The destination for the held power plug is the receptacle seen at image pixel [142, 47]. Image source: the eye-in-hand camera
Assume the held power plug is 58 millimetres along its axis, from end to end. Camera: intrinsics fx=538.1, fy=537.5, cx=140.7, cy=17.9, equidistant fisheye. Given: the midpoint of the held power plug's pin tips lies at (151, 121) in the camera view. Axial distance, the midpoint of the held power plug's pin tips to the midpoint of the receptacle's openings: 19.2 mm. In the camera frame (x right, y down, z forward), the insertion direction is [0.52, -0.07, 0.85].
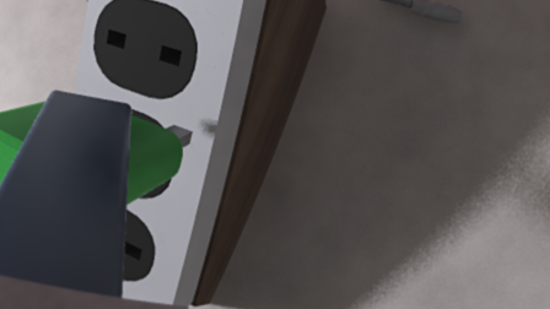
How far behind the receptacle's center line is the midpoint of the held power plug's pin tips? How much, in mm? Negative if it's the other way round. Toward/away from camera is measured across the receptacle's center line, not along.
-6.6
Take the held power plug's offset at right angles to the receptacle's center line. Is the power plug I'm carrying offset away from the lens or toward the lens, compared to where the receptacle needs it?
It's offset toward the lens.
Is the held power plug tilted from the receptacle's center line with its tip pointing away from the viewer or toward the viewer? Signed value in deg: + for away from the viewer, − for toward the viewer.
1
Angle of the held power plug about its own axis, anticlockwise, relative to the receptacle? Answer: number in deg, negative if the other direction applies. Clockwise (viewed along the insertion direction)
0
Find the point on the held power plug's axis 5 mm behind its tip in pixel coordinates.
(142, 125)
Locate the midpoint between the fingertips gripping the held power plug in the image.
(83, 143)
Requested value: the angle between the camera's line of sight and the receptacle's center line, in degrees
32°
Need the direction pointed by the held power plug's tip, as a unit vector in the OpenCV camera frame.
[0.52, -0.04, 0.86]
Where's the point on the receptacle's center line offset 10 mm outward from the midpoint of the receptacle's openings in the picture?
(126, 50)
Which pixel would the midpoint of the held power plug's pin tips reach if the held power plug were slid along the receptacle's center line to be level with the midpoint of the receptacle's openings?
(180, 108)
